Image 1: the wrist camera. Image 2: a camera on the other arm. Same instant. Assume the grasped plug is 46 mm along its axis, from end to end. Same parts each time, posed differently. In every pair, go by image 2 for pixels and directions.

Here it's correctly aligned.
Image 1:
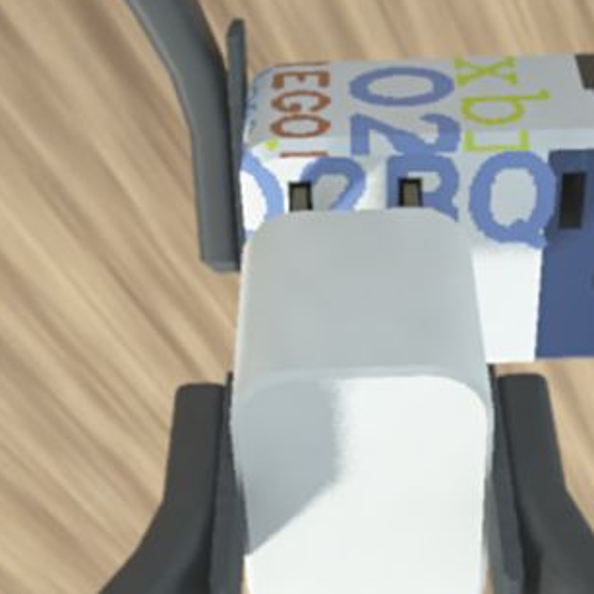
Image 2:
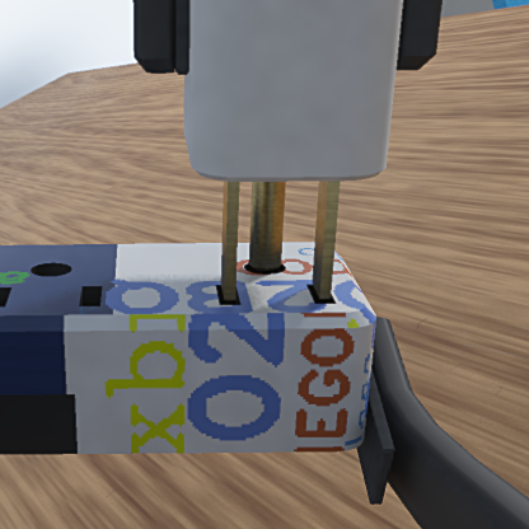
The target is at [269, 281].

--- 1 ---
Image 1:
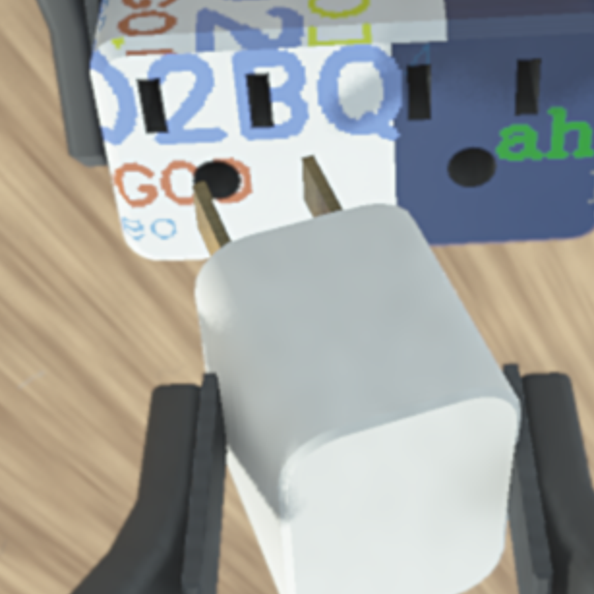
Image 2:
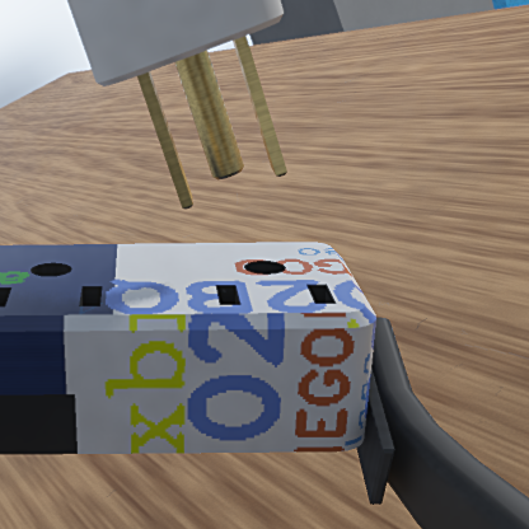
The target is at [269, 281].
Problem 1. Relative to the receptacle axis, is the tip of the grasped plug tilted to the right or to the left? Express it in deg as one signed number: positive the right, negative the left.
+20

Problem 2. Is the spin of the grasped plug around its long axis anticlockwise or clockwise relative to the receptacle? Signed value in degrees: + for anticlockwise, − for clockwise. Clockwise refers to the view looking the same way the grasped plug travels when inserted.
-1

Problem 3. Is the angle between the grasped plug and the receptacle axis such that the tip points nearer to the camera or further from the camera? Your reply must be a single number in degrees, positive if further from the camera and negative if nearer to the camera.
-3

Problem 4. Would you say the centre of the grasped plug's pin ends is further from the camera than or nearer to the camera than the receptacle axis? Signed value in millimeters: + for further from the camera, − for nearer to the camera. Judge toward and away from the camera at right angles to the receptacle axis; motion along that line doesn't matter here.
+1.3
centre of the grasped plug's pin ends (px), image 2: [231, 181]
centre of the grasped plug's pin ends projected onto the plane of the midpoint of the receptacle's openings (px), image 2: [228, 276]

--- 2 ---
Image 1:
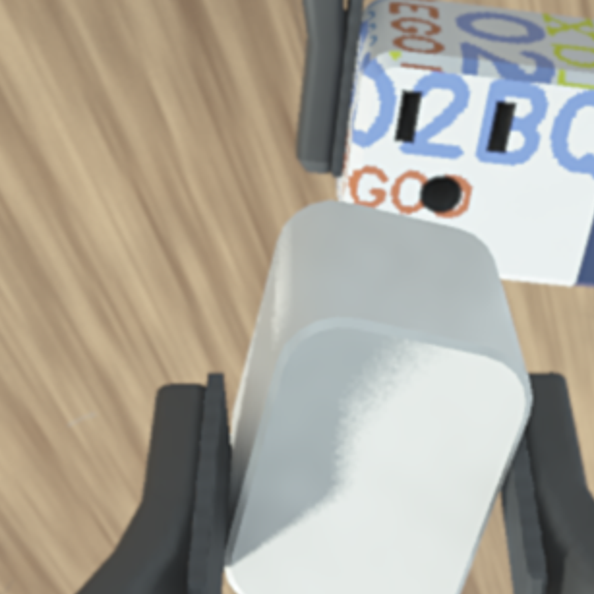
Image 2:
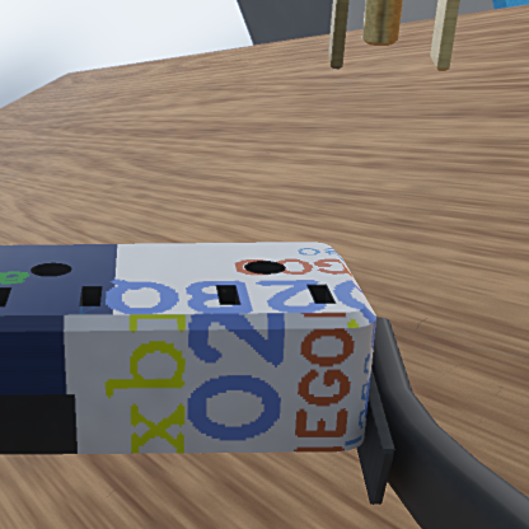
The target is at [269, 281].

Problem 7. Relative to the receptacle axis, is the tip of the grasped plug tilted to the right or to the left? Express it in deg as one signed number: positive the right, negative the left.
-1

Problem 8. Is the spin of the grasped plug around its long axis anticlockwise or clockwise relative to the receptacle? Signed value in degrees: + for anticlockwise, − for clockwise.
-7

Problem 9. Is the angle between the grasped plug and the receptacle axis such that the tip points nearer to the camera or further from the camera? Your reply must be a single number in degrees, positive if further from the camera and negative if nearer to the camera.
+7

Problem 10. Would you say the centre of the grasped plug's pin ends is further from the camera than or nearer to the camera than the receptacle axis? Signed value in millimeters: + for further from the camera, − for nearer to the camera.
+4.1
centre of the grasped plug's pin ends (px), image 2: [383, 53]
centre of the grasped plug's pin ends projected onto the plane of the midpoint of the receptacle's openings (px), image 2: [362, 276]

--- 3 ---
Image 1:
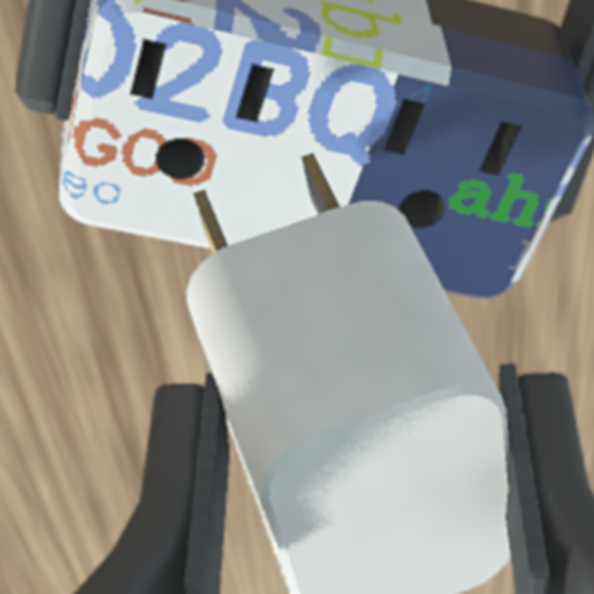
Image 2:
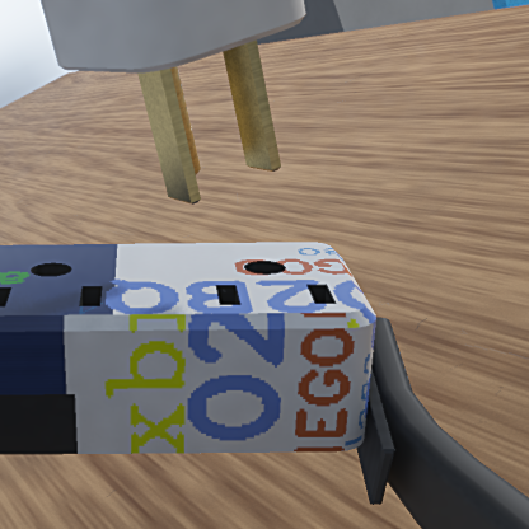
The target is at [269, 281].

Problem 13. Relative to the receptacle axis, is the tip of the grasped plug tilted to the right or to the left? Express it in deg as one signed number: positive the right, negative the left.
+14

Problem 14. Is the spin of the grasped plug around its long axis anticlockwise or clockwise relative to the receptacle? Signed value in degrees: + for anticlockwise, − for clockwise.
+27

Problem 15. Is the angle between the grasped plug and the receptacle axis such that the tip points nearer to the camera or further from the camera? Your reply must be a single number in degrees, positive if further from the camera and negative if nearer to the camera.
+2

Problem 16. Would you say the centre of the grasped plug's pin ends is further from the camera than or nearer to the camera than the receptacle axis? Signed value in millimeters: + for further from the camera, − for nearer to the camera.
+2.0
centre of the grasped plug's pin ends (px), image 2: [205, 180]
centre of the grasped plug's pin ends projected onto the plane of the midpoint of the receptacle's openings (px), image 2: [204, 274]

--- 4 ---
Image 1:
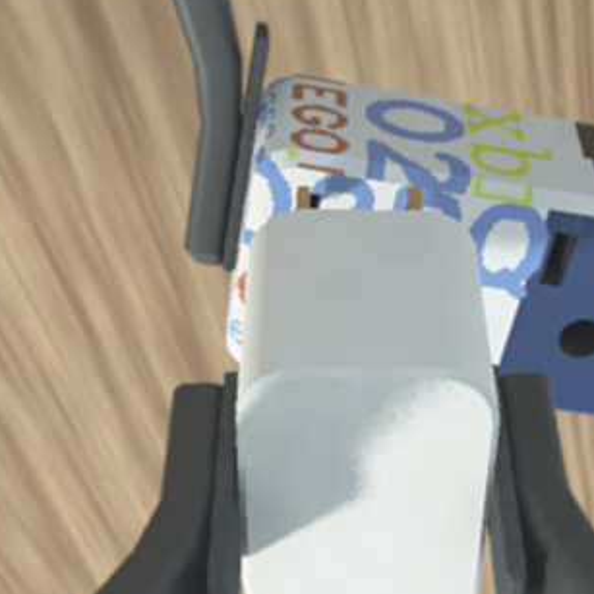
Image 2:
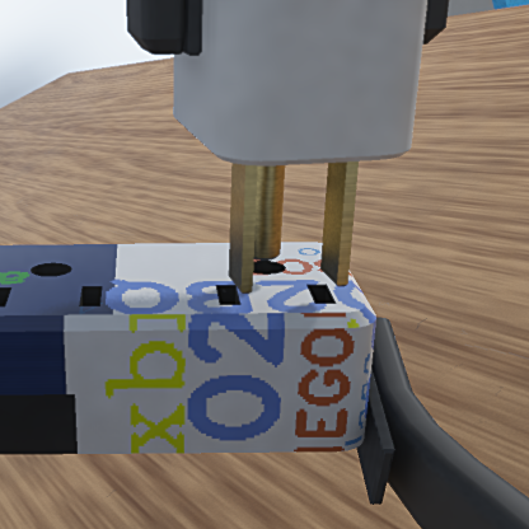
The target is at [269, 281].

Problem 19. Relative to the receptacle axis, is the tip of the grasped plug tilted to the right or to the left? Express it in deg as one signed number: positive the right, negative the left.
0

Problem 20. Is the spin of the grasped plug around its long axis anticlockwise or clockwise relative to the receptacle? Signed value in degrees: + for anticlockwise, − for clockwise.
+10

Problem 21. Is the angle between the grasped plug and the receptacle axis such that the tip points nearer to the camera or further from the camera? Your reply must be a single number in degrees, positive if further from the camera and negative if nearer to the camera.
0

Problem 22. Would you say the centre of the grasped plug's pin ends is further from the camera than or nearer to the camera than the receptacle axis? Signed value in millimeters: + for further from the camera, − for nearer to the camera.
-4.8
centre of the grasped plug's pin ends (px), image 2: [275, 270]
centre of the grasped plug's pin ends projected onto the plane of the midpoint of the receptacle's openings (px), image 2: [274, 293]
